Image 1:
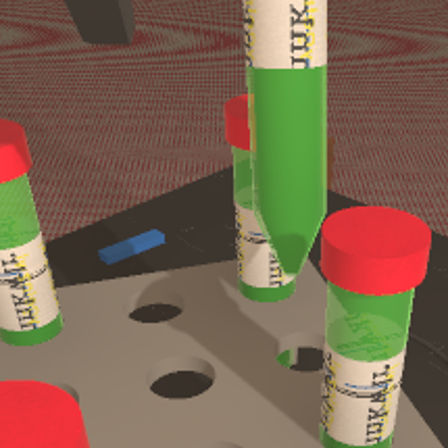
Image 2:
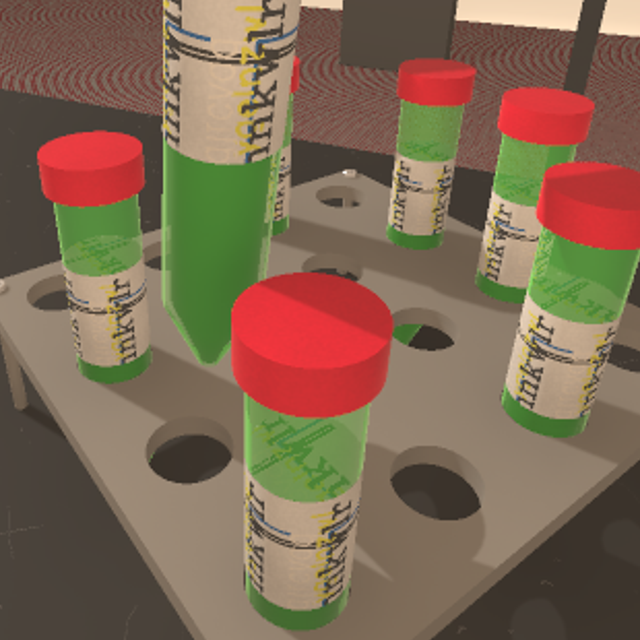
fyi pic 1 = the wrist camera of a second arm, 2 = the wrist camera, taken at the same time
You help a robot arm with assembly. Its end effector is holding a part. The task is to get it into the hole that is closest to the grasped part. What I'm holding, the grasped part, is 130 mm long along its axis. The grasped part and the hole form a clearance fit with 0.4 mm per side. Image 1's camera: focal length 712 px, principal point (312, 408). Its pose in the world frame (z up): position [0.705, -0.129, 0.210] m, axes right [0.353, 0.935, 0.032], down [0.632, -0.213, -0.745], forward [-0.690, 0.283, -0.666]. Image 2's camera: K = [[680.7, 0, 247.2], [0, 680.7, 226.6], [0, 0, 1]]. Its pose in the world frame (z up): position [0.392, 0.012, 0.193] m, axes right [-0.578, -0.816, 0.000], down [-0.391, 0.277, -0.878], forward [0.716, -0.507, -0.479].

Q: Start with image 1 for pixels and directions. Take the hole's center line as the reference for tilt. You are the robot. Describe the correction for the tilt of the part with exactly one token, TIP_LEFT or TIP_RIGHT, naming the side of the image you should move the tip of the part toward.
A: TIP_LEFT

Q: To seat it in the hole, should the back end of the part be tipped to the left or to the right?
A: right

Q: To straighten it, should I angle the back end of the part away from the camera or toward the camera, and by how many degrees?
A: Toward the camera, 9.5 degrees

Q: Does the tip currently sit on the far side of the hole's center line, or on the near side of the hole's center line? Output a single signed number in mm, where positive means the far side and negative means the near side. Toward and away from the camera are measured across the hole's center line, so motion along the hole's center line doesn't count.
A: 1.7

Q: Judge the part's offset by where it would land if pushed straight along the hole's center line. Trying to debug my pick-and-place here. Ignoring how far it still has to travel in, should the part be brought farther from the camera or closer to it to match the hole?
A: Closer

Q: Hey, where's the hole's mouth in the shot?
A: (305, 351)

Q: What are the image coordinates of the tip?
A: (291, 273)

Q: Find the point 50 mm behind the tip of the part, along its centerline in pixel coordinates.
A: (287, 116)

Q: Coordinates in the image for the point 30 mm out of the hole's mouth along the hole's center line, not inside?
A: (308, 280)

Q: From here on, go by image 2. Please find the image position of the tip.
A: (208, 357)

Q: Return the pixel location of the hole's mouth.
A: (189, 448)

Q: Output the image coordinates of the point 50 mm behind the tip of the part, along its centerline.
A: (219, 193)

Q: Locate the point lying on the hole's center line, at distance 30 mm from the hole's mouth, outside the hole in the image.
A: (185, 362)

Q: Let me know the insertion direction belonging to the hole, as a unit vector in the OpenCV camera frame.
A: [0.00, 0.88, 0.48]

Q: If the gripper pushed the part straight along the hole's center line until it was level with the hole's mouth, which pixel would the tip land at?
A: (211, 448)

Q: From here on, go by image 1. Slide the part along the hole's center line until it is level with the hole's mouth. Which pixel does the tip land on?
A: (290, 348)
